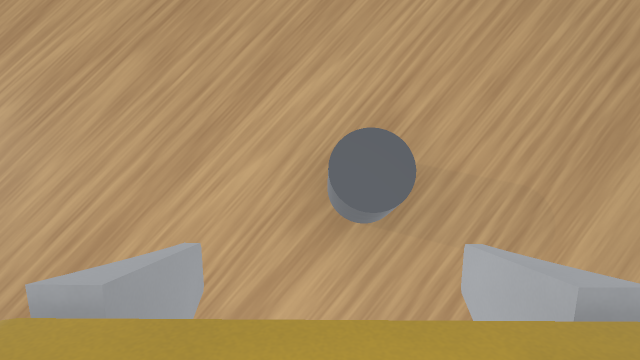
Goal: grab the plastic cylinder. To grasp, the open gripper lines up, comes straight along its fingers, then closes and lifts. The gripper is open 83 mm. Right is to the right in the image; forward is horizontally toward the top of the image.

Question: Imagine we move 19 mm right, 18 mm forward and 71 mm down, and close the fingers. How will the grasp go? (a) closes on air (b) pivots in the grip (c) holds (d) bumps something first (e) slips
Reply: e

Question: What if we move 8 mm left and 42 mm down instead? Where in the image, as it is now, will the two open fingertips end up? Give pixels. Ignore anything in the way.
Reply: (213, 266) and (411, 266)

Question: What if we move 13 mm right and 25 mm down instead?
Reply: (256, 266) and (475, 267)

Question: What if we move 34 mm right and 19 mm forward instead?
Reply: (310, 206) and (563, 207)
